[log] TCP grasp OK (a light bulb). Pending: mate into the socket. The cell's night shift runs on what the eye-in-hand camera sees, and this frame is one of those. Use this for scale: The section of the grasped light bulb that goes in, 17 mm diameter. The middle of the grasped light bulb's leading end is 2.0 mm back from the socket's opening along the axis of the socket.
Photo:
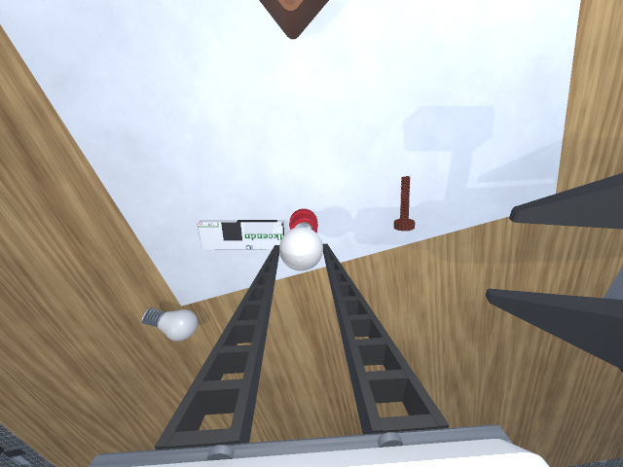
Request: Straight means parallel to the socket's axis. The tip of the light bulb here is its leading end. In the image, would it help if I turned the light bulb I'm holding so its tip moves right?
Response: No
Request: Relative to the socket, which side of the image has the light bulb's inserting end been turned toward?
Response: Right
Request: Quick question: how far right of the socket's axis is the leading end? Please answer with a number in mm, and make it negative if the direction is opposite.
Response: -0.6
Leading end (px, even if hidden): (303, 231)
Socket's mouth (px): (303, 231)
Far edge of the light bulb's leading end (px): (303, 239)
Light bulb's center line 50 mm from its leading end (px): (300, 257)
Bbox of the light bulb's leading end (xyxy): [294, 223, 311, 239]
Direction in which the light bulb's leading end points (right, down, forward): [0.00, -0.35, 0.94]
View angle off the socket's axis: 21 degrees
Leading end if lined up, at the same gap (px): (303, 232)
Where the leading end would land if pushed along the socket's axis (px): (303, 230)
